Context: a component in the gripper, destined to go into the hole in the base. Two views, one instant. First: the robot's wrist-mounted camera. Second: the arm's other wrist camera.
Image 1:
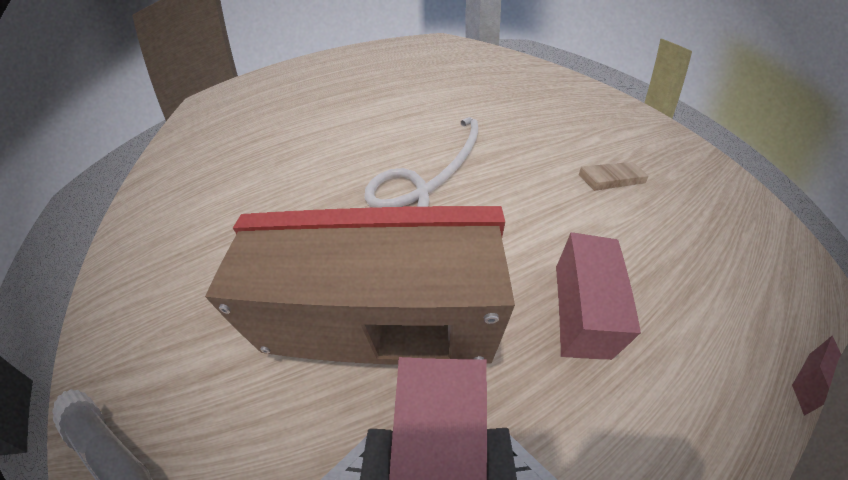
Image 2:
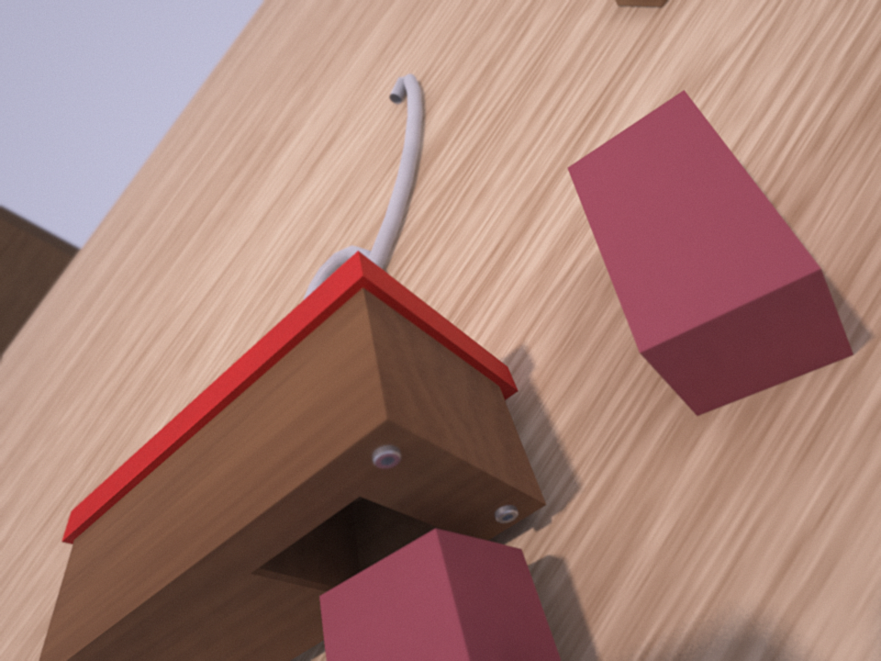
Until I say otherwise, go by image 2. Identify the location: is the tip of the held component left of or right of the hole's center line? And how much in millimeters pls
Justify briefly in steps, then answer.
Tip at (425, 571), hole at (361, 554)
Gap along the axis ≈ 6.8 mm
Pushed straight in, it lands at (417, 533)
Its miss has a component of 59.2 px right
Scale that way ≈ 5.8 px/mm
Offset = 59.2 / 5.8 = 10.2 mm
Answer: right, 10.2 mm
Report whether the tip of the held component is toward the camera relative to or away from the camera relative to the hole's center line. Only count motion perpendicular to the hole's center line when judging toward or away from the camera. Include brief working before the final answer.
Image 2: tip at (425, 571), hole at (361, 554)
Image 1: tip at (442, 368), hole at (410, 344)
Let g be the gap along the axis, d the offset away from image 2's camera, and s the offset to the right in image 2
s ≈ 10.2 mm
In image 2 it looks 4.3 mm out along the axis: 0.9 g + 0.44 d - 0.02 s = 4.3
In image 1 it looks 10.3 mm across the axis (right is positive): -0.56 d + 0.83 s = 10.3
Solving: g = 6.6 mm, d = -3.3 mm
Answer: toward
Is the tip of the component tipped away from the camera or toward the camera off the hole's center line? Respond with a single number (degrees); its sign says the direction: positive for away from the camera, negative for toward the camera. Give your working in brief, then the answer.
Tip at (425, 571)
10 mm back along its center line: (440, 637)
If it were straight, that would be at (438, 635)
The difference has a component of 2.7 px away from the camera
At about 2.39 px/mm, that's 2.7 / 2.39 = 1.1 mm
Its back end leans asin(1.1 / 10) = 6° that way, so its tip points toward the camera
Answer: -6
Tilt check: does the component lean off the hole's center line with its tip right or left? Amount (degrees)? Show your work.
Tip at (425, 571)
10 mm back along its center line: (440, 637)
If it were straight, that would be at (438, 635)
The difference has a component of 2.6 px right
At about 6.59 px/mm, that's 2.6 / 6.59 = 0.4 mm
Its back end leans asin(0.4 / 10) = 2° that way, so its tip points left
Answer: left, 2°
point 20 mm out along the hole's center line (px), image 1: (407, 406)
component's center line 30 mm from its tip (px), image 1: (438, 463)
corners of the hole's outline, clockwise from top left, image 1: (363, 325), (451, 326), (448, 358), (378, 357)
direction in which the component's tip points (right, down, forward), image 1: [0.04, -0.80, 0.60]
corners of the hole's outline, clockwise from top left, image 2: (257, 572), (359, 500), (457, 538), (362, 597)
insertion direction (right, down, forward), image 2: [-0.21, -0.65, 0.73]
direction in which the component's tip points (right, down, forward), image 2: [-0.25, -0.72, 0.64]
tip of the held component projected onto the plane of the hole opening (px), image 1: (442, 349)
